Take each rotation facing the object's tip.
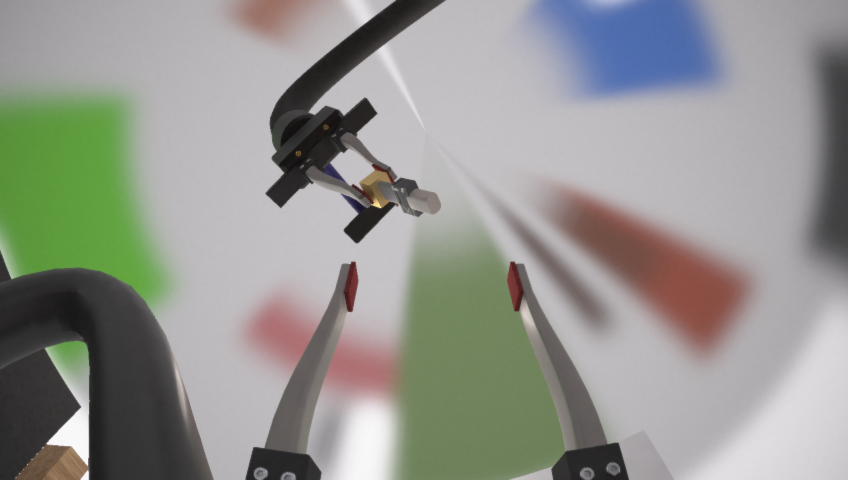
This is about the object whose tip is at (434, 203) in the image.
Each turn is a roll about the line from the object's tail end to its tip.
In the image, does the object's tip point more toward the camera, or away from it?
toward
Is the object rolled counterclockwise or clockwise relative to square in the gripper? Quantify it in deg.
13 deg clockwise
